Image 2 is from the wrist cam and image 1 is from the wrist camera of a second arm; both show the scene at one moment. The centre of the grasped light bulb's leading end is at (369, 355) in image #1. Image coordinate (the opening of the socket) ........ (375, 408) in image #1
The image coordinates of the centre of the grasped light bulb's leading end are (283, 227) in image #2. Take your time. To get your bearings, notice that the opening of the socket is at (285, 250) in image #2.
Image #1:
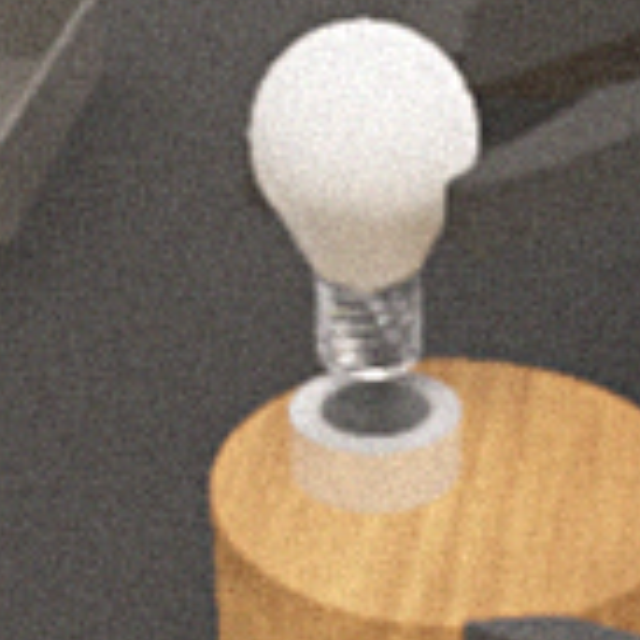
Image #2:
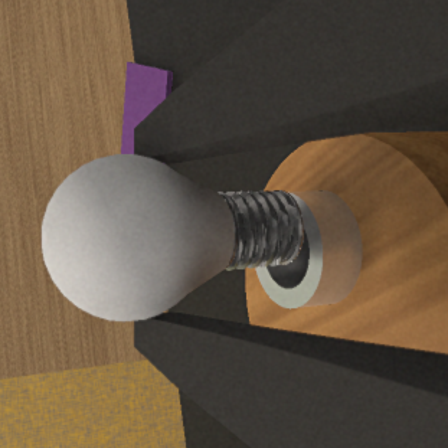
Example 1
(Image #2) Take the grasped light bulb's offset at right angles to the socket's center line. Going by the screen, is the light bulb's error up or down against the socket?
The error is up on the screen.

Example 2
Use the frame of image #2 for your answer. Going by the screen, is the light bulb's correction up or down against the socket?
The correction is down on the screen.

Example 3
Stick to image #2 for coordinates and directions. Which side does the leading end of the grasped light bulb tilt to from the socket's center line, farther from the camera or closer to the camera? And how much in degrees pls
closer, 2°

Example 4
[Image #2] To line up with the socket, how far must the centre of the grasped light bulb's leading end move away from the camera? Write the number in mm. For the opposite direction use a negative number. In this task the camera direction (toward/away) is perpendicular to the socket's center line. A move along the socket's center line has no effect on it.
6.9

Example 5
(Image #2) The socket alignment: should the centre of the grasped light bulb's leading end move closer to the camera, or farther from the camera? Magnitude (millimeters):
farther, 6.9 mm
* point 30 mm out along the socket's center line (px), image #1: (375, 233)
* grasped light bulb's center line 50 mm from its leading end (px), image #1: (361, 56)
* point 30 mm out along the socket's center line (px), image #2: (168, 259)
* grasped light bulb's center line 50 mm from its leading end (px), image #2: (64, 241)
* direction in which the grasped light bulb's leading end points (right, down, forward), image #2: [0.94, -0.06, 0.34]
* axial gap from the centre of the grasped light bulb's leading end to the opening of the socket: 4.9 mm
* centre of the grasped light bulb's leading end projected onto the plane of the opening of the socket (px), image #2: (301, 226)
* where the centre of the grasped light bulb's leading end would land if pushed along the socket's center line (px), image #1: (369, 382)
